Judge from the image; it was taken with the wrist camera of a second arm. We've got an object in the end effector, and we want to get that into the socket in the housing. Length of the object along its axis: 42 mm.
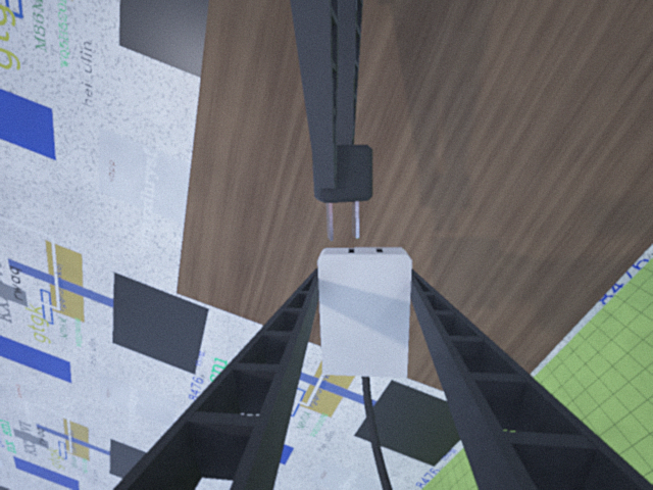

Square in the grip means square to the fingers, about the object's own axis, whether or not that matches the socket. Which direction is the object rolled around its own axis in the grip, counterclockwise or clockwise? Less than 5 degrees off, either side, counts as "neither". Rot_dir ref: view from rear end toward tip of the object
counterclockwise
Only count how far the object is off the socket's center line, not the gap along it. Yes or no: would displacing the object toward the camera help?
Yes
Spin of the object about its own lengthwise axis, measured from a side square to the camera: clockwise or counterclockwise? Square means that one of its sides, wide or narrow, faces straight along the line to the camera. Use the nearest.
counterclockwise
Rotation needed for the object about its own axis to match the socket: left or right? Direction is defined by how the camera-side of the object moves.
left
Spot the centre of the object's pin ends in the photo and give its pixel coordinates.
[343, 238]
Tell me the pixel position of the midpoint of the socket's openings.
[365, 250]
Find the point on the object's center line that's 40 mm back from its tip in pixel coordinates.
[340, 151]
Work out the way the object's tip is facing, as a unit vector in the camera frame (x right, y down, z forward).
[0.04, 0.97, 0.24]
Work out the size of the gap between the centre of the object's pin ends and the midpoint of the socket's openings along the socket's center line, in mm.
4.0 mm
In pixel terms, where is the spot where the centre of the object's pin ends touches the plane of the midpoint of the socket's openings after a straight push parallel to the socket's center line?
[343, 246]
